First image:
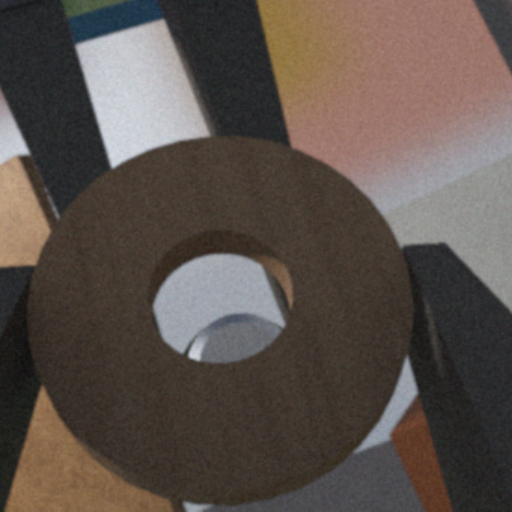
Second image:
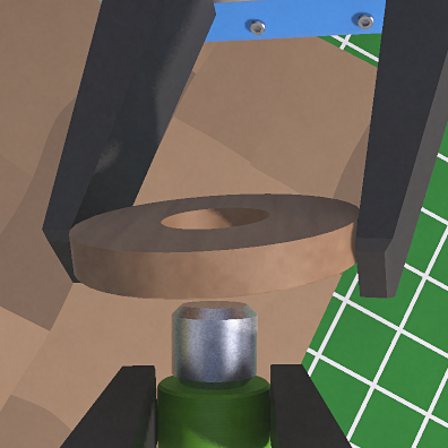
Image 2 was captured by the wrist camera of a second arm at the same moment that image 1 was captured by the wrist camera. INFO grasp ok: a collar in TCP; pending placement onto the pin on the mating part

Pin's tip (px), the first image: (241, 364)
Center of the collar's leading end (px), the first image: (221, 315)
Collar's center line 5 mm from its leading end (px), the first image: (220, 301)
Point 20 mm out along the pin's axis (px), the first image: (239, 340)
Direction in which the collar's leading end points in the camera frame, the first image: [0.02, 0.56, 0.83]
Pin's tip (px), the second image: (214, 304)
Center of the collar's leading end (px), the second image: (218, 257)
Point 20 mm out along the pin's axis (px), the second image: (214, 207)
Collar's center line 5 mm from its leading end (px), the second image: (216, 232)
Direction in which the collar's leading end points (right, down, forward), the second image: [0.07, 0.96, 0.26]
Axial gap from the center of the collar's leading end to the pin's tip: 10 mm
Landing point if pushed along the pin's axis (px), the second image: (218, 308)
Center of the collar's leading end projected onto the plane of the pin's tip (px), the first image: (223, 329)
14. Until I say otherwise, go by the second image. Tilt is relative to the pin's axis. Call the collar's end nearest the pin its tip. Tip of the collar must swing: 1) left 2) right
1
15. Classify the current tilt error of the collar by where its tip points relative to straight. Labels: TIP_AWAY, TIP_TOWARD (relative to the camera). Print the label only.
TIP_AWAY
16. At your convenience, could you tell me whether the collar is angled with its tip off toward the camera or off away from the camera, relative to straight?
Away
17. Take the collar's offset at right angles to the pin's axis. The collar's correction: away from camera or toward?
Away from the camera.
